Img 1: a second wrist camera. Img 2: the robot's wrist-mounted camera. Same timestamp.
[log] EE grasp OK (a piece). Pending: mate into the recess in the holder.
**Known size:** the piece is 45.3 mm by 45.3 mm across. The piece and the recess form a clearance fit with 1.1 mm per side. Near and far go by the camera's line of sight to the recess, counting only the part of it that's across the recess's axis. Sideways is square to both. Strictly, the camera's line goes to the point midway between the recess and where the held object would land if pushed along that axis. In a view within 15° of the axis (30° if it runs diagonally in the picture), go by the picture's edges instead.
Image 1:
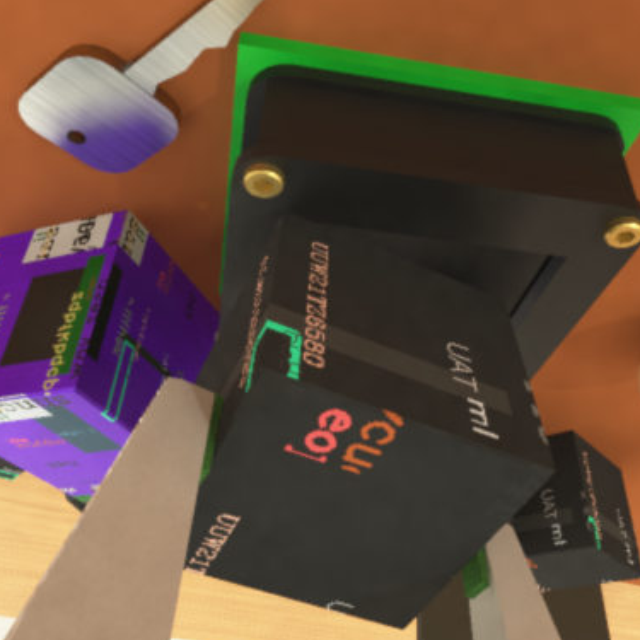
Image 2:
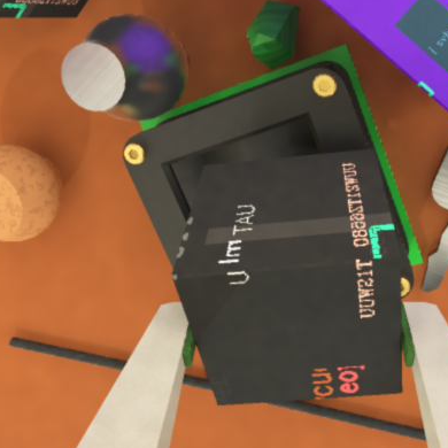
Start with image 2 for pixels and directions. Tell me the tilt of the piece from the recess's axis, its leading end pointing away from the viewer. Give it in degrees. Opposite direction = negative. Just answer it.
-12
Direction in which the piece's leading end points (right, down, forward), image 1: [0.00, -0.51, 0.86]
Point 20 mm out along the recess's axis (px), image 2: (246, 241)
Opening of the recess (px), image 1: (404, 311)
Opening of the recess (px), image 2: (262, 212)
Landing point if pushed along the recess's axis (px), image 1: (345, 297)
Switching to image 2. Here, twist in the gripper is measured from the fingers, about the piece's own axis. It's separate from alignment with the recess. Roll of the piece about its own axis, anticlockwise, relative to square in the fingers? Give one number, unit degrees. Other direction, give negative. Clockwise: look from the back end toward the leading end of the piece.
7
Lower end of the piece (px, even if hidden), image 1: (343, 340)
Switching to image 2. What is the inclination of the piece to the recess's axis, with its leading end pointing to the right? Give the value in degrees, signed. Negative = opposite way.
-14
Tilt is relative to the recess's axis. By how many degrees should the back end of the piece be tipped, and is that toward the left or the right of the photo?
14°, toward the left.
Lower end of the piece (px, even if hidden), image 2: (298, 221)
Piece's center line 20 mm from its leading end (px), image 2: (298, 273)
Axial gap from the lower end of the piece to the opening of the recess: 10 mm
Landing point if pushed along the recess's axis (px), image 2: (302, 207)
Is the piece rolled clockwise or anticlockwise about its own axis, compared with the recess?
Clockwise
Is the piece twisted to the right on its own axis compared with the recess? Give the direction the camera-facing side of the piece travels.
Yes
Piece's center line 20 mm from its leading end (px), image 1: (343, 418)
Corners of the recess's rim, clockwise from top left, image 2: (166, 166), (305, 118), (358, 259), (223, 295)
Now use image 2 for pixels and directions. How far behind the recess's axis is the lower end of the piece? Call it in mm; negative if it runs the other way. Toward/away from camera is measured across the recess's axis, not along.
-7
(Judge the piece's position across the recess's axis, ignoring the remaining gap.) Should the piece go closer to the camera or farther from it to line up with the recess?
Farther
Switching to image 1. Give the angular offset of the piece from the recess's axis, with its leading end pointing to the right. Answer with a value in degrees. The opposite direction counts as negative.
-2
